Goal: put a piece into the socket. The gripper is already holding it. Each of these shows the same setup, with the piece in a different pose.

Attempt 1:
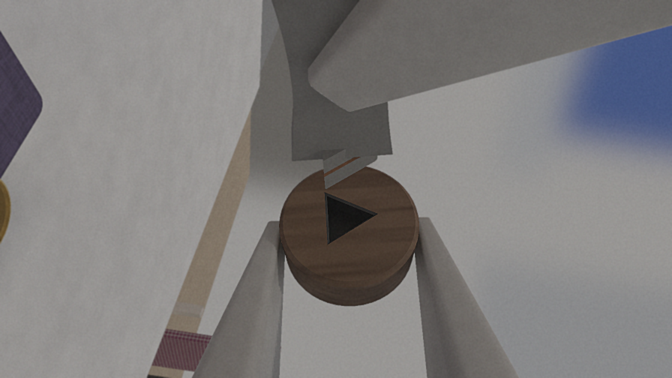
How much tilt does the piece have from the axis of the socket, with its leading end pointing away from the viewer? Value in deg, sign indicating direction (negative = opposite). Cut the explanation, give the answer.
0

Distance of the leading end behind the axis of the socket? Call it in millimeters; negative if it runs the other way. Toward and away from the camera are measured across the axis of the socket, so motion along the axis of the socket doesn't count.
0.0

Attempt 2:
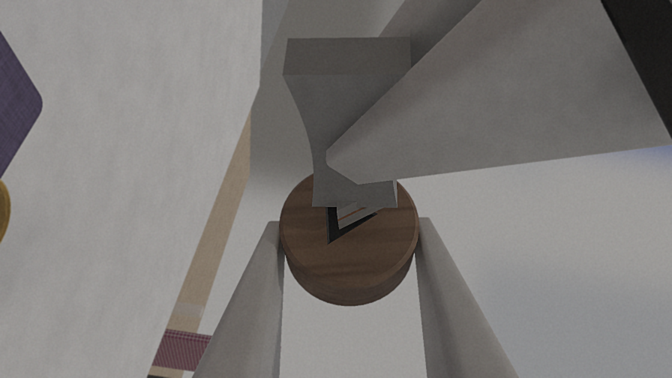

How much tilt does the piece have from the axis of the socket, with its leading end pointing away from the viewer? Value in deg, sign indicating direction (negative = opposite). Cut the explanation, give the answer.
3

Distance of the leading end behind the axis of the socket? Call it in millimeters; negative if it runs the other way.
1.1

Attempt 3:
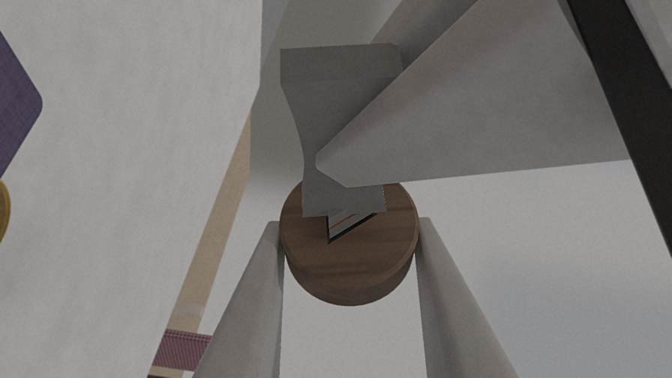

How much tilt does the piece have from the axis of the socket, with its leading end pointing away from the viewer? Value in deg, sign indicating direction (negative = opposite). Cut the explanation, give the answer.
0

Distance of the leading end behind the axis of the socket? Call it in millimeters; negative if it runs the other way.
0.0

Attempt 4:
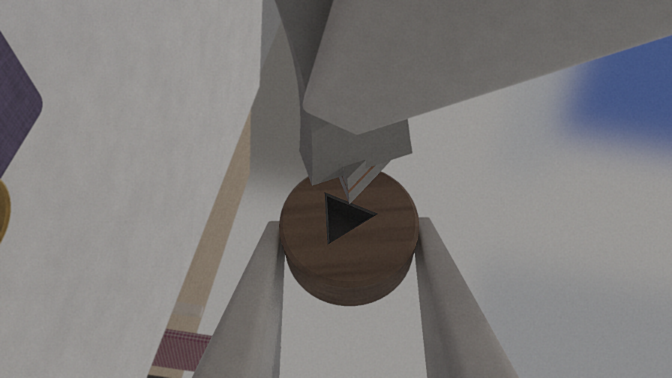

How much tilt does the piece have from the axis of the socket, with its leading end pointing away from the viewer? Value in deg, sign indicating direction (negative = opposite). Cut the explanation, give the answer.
3

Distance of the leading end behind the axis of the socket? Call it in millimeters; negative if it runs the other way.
-5.1

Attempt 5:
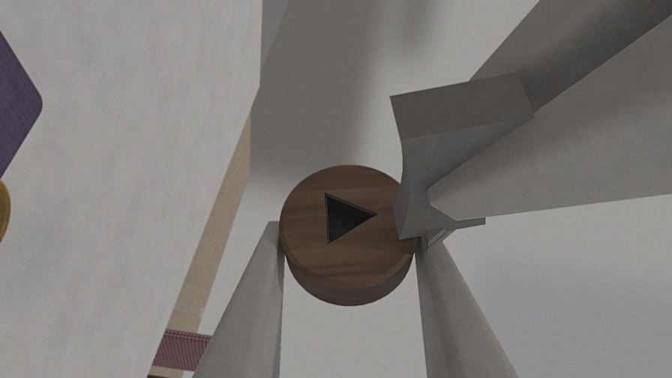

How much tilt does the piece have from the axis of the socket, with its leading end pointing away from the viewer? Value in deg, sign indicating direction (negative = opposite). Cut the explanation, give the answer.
8

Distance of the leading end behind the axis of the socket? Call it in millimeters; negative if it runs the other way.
-0.2

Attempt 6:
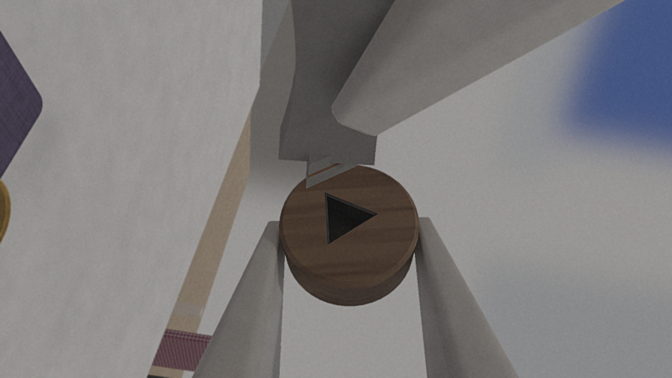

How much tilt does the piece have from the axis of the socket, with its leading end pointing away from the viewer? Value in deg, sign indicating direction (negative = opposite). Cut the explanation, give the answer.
4

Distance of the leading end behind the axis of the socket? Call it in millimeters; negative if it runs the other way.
3.0

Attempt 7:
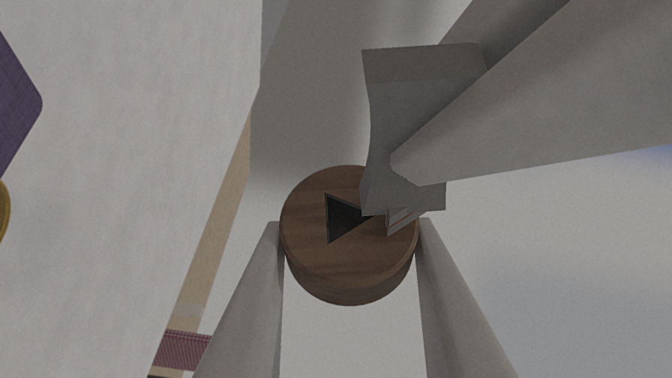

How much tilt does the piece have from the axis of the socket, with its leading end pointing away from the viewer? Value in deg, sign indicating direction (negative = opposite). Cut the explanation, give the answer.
1

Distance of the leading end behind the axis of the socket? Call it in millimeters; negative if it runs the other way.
2.1

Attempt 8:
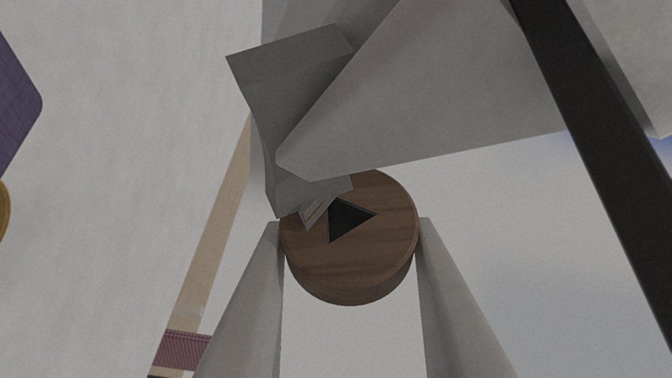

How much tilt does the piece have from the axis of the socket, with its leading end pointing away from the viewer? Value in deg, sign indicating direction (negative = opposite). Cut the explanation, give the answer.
1

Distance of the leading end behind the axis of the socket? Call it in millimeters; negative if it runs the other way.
3.7
